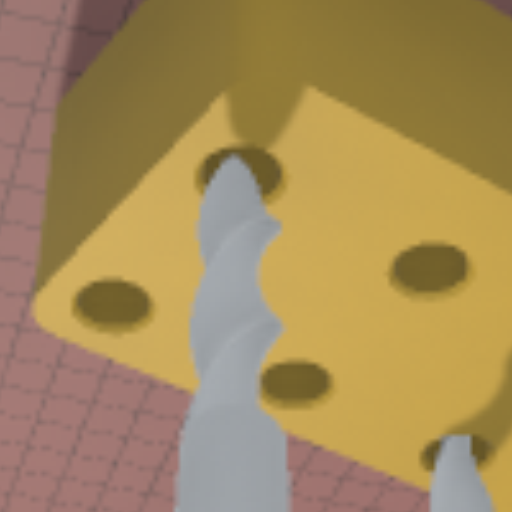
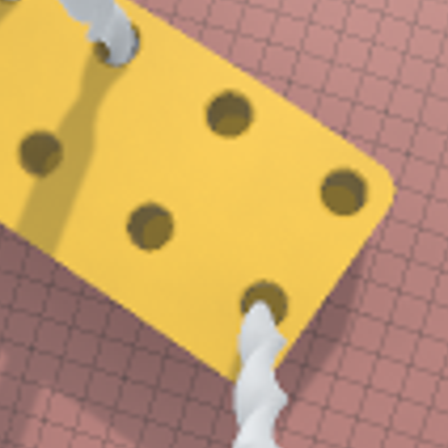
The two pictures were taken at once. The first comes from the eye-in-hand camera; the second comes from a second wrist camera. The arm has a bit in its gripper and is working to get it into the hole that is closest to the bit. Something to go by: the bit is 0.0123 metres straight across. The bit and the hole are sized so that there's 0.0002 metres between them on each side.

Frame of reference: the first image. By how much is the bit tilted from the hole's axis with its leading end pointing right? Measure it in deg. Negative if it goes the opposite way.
0

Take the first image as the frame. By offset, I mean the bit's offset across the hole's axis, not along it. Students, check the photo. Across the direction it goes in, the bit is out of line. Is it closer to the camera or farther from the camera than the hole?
Closer

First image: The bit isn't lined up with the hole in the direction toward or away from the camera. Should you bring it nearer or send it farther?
Farther

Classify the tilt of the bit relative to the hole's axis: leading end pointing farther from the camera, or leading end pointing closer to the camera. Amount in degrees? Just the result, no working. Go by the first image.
23 deg farther

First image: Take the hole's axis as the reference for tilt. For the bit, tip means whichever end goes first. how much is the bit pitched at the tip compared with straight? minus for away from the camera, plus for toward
-23°
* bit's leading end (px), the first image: [240, 192]
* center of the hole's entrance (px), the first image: [241, 178]
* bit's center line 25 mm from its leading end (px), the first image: [238, 264]
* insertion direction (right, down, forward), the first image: [0.03, -0.81, 0.59]
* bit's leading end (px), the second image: [263, 321]
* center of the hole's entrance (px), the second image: [263, 306]
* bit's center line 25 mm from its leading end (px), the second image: [262, 362]
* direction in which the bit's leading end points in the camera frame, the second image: [0.04, -0.52, 0.85]
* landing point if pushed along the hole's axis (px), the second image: [263, 321]
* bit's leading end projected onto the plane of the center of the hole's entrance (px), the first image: [241, 160]

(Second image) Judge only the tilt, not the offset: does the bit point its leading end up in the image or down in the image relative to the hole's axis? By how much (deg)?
23 deg up
